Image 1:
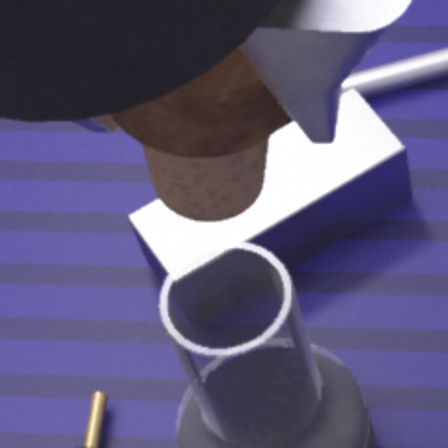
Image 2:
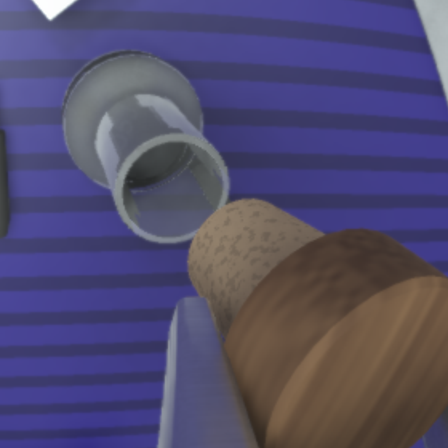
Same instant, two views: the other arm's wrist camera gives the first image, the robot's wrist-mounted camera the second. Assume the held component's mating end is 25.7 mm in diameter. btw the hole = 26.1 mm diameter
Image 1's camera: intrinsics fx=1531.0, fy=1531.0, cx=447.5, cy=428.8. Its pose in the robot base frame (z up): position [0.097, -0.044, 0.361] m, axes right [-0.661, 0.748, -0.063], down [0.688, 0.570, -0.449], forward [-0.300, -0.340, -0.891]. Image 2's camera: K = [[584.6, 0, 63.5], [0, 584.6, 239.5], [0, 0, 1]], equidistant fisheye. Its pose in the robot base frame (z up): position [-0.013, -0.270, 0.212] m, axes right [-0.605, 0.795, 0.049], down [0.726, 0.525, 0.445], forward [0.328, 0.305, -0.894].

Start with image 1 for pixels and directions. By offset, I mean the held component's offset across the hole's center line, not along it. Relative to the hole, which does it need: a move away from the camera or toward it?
toward

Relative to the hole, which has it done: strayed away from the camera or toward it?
away

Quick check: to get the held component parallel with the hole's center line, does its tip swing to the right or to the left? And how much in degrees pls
9° right

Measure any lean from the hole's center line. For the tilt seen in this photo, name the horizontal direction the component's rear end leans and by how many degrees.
Right, 9°
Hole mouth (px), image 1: [225, 297]
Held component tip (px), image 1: [209, 177]
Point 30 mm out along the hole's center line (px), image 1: [197, 219]
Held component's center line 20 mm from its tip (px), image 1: [203, 111]
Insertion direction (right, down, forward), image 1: [0.06, 0.45, 0.89]
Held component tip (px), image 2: [240, 252]
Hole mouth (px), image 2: [173, 191]
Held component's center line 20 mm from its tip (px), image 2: [293, 305]
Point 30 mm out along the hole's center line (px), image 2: [204, 245]
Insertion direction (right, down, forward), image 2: [-0.05, -0.44, 0.89]
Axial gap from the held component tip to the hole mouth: 39.9 mm
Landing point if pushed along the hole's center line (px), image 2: [190, 178]
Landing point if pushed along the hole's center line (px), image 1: [245, 285]
